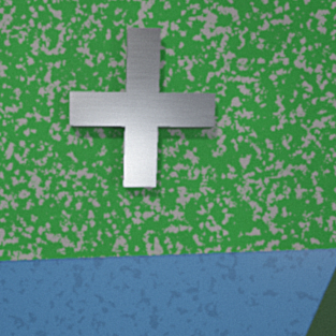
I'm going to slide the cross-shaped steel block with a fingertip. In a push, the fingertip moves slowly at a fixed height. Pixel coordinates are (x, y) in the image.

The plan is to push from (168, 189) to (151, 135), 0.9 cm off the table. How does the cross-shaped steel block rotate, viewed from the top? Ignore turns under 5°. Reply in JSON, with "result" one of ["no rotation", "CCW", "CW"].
{"result": "CW"}
